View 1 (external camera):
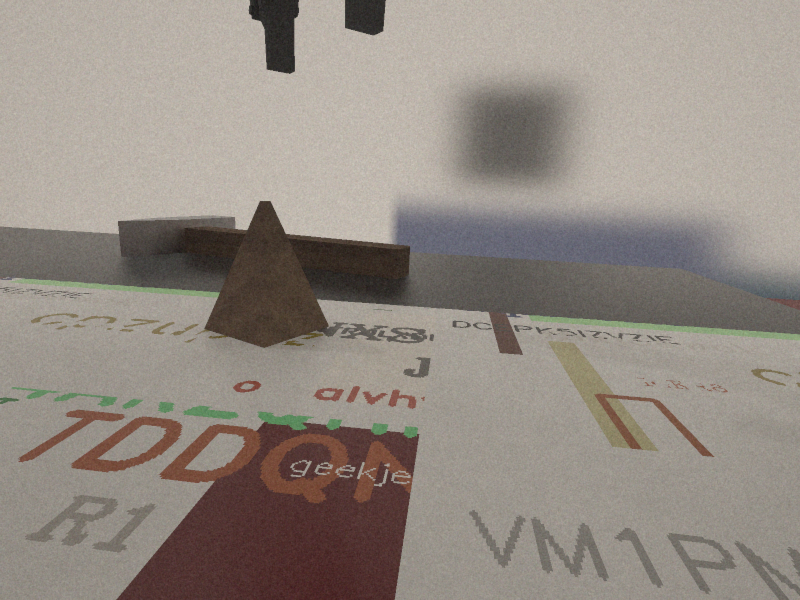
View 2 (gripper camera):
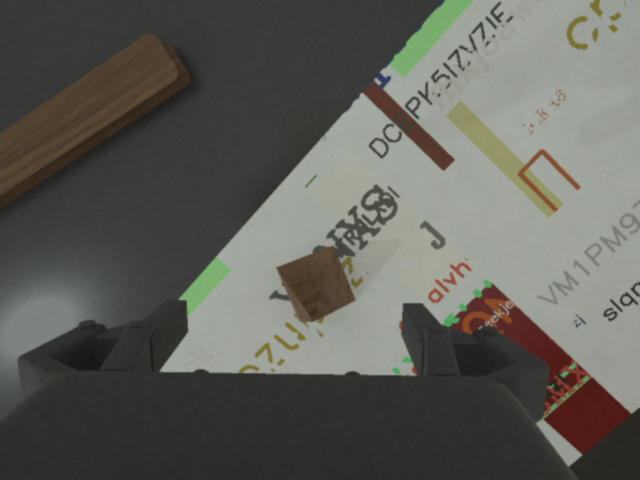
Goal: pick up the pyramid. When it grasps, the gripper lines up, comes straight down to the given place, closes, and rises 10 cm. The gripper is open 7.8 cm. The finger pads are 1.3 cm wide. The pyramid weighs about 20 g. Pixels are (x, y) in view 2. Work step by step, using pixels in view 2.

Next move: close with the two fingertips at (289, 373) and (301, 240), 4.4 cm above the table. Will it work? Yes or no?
Way in: clear.
The fingers overlap it by 0.8 cm from their tips.
They meet a corner or a slope.
That's too steep for friction to hold.
Answer: No
